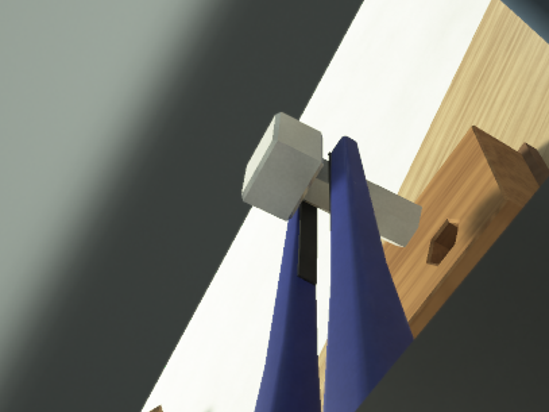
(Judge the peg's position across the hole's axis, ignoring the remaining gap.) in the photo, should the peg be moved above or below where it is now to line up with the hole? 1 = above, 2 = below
1
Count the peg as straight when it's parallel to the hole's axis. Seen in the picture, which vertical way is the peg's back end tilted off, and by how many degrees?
Down, 3.1°
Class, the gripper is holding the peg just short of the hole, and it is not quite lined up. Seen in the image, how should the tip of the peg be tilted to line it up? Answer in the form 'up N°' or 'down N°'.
down 3.1°
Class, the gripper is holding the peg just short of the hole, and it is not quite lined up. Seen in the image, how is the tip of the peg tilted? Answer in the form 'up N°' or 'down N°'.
up 3.1°
